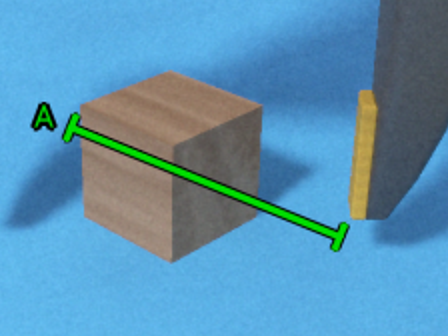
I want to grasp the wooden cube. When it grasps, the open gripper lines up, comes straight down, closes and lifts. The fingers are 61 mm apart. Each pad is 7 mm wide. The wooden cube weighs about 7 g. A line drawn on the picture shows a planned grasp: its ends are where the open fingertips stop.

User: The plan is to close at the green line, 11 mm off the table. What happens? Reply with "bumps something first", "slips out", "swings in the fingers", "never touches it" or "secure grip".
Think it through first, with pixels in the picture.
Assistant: Open fingertips: (71, 127) and (339, 236)
Way in: clear.
The fingers overlap it by 12 mm from their tips.
Width at the pads: 21 mm
Once gripped, the pads press on it head-on.
Weight: about 7 g
Center of mass: (170, 162), 1 mm horizontally from the middle of where it's gripped
The pads can hold that.
Answer: secure grip
